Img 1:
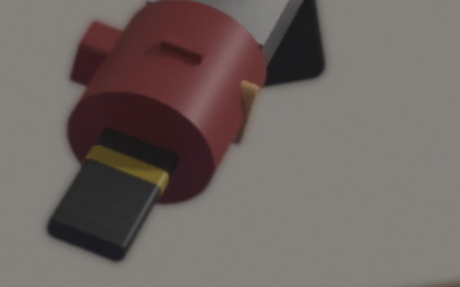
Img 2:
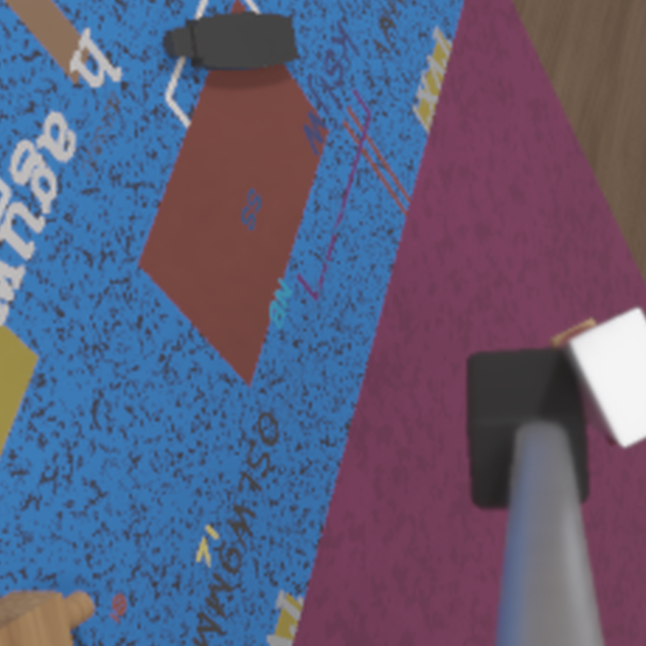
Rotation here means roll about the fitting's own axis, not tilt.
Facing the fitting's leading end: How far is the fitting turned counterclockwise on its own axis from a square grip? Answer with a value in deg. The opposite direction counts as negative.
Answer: -23

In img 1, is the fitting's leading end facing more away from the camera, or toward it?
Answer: toward

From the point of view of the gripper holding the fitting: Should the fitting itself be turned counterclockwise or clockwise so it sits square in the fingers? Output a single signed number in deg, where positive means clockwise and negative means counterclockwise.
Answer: 23

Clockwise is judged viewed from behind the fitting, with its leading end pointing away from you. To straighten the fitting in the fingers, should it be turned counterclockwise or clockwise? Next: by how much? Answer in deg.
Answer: 23 deg clockwise

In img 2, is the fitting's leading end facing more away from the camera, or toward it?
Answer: away
